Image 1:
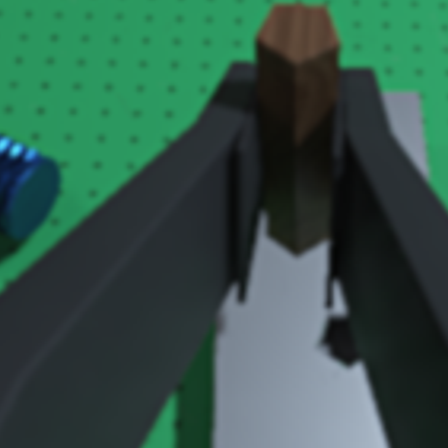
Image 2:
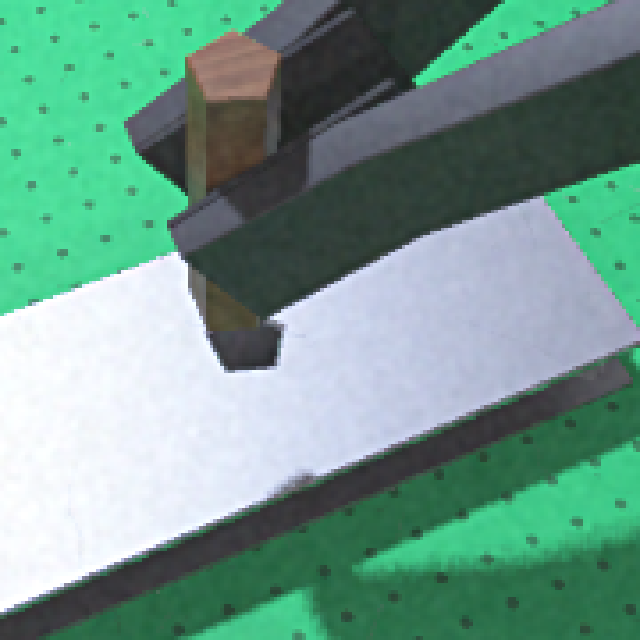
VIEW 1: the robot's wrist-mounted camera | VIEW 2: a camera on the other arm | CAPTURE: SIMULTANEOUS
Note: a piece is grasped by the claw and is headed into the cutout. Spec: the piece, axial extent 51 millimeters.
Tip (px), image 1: (298, 229)
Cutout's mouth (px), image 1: (347, 337)
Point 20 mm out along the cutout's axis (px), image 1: (355, 295)
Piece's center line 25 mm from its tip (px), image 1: (298, 147)
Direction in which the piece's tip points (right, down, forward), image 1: [-0.02, 0.52, 0.85]
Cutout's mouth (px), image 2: (246, 340)
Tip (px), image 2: (230, 301)
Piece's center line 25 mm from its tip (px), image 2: (232, 196)
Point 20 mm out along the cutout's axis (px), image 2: (250, 266)
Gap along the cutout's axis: 29.6 mm
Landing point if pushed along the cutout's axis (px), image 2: (227, 411)
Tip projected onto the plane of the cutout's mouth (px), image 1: (294, 301)
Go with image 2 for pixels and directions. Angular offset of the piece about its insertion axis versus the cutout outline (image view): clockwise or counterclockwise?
clockwise
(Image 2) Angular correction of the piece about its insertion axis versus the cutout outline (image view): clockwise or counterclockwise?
counterclockwise
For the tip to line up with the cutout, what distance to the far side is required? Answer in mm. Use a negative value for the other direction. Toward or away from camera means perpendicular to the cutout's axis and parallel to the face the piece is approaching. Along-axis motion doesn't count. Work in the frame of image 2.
+13.2
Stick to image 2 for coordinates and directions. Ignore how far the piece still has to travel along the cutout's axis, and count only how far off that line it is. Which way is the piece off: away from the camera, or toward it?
toward
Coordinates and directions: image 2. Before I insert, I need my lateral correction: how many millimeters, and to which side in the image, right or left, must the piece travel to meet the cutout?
2.7 mm, right
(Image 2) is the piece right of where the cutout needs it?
no
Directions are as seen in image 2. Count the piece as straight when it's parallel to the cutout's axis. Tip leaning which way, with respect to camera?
Away from the camera.
